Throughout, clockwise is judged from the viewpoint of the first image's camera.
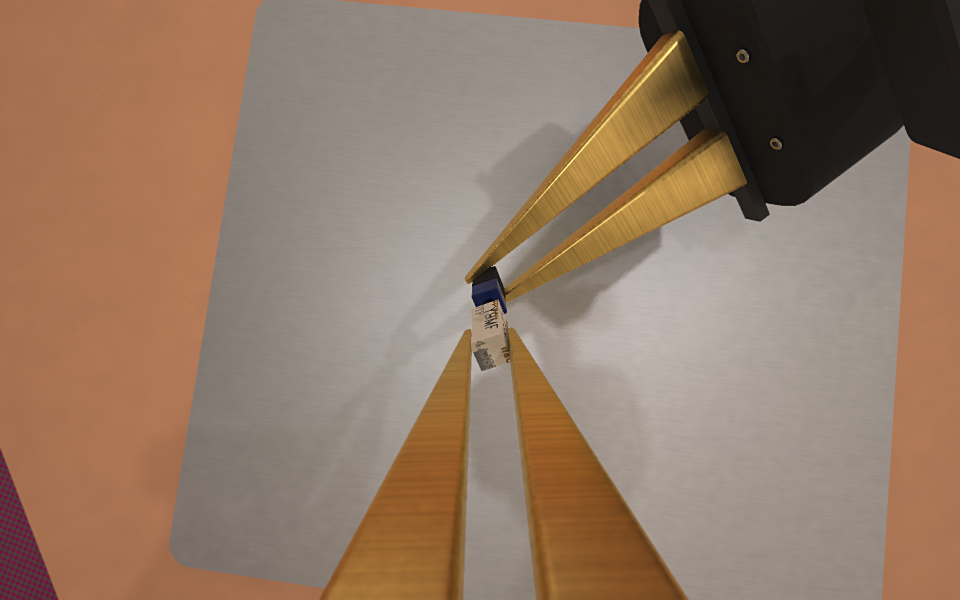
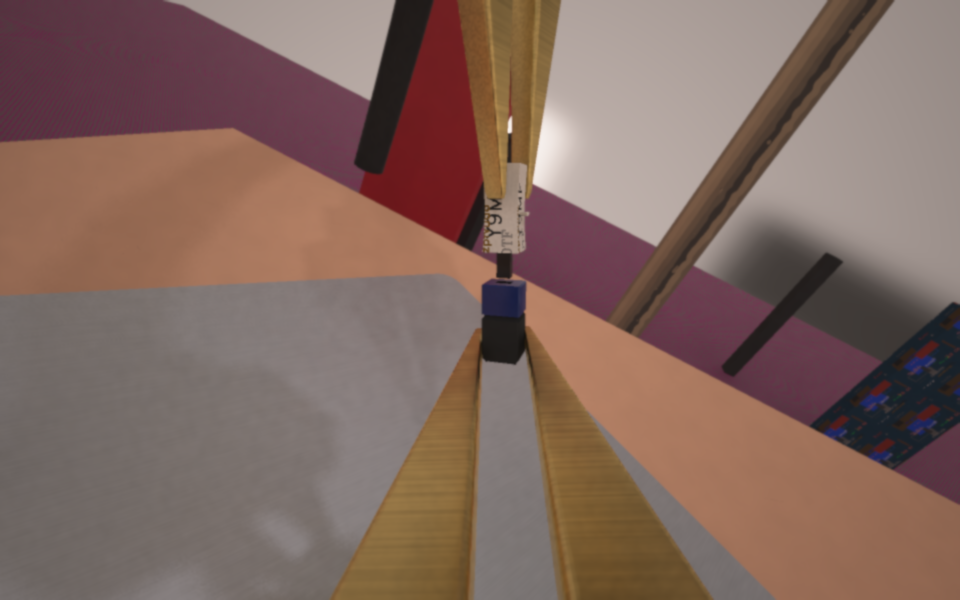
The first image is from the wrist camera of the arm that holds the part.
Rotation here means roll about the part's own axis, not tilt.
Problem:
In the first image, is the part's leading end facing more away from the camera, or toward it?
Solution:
away
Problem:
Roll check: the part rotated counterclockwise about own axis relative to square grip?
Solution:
yes
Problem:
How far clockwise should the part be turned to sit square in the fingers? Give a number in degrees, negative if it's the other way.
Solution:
18.5
